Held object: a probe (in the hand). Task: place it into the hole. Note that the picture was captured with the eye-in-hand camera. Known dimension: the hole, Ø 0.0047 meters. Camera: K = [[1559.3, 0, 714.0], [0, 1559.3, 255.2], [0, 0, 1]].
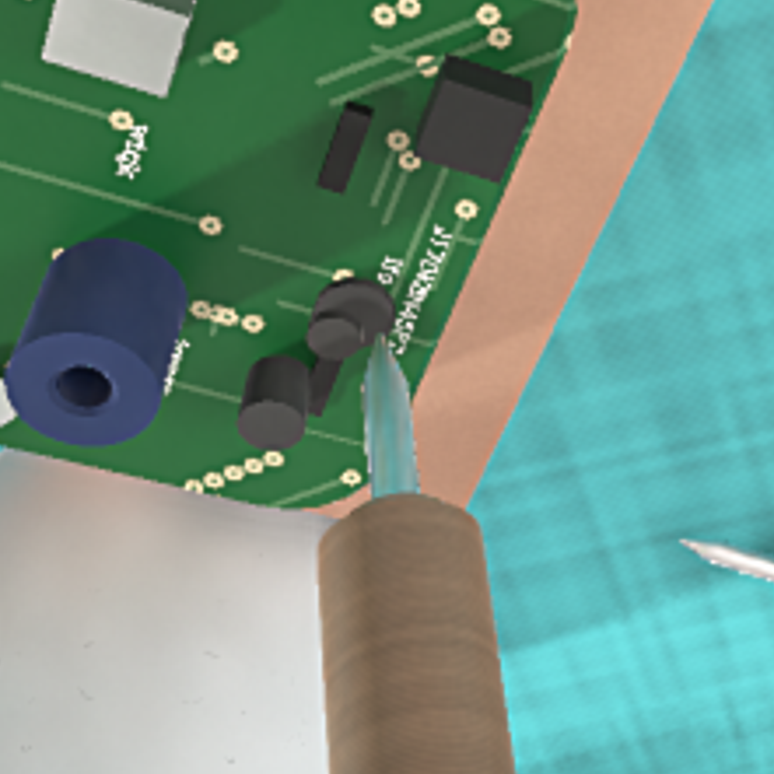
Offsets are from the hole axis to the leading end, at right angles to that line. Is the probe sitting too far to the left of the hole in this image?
No
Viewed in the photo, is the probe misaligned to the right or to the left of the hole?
Right
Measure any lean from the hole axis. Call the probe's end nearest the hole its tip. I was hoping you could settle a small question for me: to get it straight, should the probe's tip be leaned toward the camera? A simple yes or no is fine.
No
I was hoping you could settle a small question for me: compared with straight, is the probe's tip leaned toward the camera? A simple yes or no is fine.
Yes
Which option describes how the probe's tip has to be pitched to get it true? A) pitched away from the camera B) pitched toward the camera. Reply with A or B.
A
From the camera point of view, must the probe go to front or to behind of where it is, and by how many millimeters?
To behind, 16.9 mm
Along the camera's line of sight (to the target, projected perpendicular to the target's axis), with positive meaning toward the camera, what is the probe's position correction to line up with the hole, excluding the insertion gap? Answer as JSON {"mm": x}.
{"mm": -16.9}
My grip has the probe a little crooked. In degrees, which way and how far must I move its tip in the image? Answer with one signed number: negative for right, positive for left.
-10°
